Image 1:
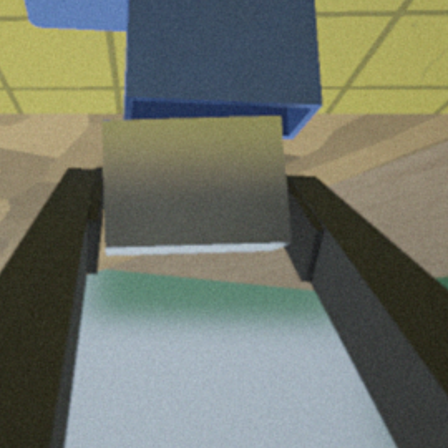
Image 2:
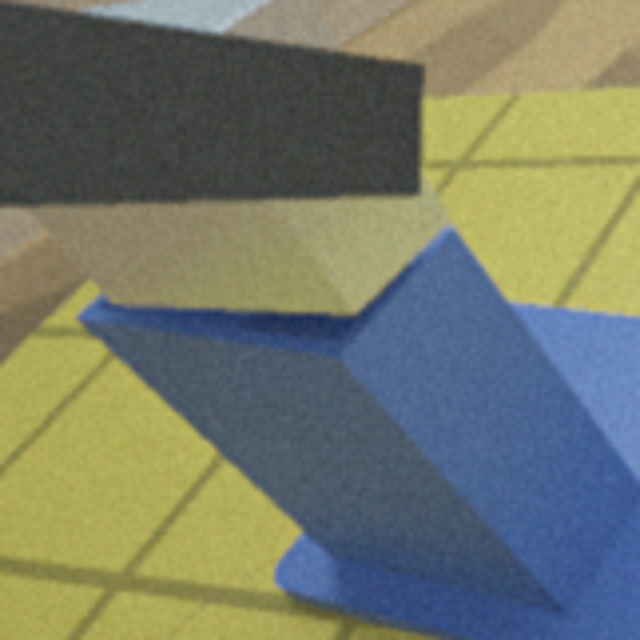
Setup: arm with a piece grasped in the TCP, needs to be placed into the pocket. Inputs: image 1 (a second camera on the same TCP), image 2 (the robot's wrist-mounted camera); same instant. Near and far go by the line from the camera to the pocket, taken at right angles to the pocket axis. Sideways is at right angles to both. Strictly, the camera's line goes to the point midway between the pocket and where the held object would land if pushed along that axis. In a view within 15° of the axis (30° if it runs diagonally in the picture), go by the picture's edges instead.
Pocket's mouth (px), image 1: [215, 119]
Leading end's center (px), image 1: [186, 129]
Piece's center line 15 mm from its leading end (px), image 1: [190, 199]
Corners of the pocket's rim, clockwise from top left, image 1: [133, 100], [312, 108], [288, 136], [129, 129]
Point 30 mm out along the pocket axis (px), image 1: [217, 258]
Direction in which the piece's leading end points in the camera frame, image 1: [-0.03, -0.99, 0.17]
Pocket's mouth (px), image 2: [260, 273]
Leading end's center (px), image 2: [278, 263]
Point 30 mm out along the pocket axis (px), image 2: [39, 26]
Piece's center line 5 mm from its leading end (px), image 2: [247, 222]
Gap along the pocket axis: 2.9 mm
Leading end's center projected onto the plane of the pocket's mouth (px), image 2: [296, 284]
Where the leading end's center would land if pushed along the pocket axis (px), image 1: [186, 116]
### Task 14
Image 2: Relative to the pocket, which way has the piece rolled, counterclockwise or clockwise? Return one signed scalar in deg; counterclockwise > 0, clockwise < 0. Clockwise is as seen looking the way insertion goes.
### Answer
+1
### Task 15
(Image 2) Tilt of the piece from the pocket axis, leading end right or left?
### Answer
Left
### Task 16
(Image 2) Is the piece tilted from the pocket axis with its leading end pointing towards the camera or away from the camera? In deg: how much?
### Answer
6° towards
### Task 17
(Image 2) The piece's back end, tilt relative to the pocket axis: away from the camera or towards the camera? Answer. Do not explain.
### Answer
Away
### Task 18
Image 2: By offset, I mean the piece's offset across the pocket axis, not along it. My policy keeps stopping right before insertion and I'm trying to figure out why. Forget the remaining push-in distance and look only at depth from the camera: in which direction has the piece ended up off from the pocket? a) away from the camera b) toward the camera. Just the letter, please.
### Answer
b
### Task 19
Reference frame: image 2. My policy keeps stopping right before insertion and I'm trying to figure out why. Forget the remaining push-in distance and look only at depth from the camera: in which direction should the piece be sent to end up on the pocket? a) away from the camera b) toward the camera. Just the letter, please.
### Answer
a
